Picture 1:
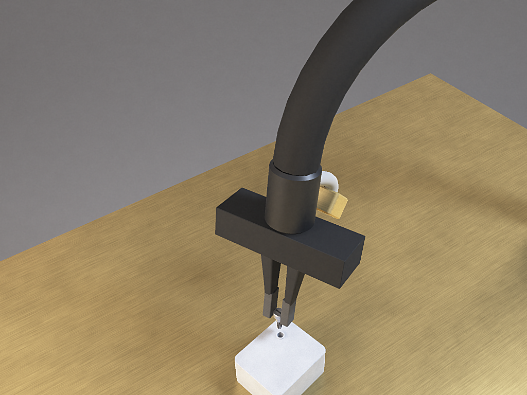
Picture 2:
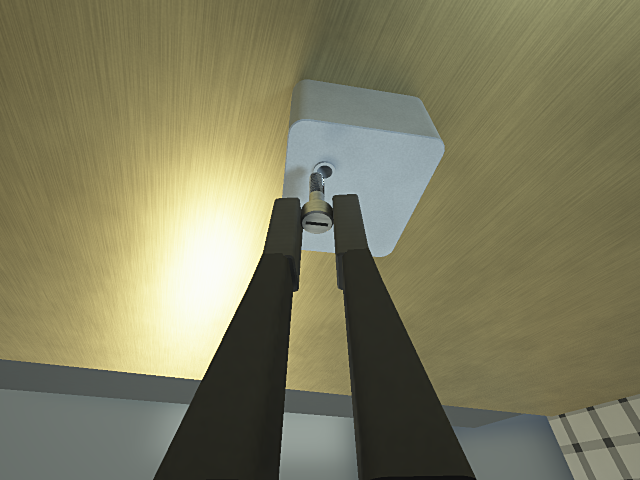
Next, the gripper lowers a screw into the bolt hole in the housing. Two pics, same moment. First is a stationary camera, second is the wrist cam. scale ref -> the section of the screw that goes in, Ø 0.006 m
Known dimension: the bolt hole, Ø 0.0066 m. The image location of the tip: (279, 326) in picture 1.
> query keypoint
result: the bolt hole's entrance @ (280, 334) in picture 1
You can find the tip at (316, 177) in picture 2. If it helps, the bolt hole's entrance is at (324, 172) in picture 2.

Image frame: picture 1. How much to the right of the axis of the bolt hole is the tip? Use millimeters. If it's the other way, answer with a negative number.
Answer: -1.0

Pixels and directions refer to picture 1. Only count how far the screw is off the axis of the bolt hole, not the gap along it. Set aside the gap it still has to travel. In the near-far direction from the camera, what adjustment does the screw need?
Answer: Move it nearer the camera.

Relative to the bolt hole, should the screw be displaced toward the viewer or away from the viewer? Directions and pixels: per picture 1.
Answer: Toward the viewer
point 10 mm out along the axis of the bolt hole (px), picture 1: (280, 329)
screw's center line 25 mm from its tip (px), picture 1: (278, 312)
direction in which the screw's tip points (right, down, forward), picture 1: [0.04, 0.73, 0.68]
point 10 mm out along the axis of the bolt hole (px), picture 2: (325, 187)
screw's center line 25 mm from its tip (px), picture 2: (316, 222)
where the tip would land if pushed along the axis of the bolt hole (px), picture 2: (316, 166)
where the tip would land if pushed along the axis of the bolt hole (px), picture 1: (279, 331)

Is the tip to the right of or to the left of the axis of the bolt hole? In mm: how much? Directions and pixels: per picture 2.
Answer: left, 3.3 mm

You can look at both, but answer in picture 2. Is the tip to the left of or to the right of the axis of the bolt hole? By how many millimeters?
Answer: left, 3.3 mm

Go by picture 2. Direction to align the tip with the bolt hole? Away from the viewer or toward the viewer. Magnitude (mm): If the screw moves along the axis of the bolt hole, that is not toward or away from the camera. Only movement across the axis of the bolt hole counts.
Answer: away, 3.2 mm

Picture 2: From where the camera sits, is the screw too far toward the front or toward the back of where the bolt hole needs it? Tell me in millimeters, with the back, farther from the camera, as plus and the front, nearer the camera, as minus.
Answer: -3.2 mm
